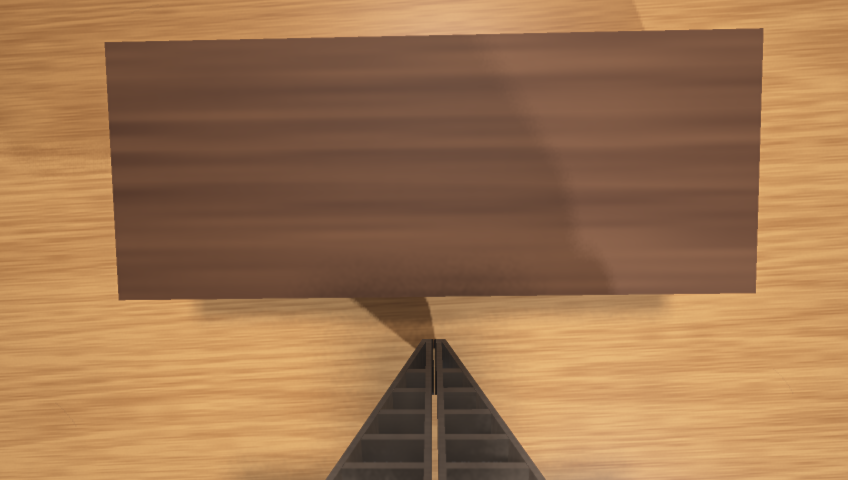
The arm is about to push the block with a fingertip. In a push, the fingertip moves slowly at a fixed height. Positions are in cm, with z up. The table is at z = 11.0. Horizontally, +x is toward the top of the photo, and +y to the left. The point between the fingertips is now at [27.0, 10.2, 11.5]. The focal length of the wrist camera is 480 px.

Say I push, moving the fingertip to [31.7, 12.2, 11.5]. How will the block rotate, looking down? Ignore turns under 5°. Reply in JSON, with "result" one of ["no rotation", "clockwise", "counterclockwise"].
{"result": "clockwise"}

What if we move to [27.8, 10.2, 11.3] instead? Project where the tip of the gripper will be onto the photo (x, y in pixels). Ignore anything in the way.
[433, 327]

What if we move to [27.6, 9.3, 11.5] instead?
[462, 334]
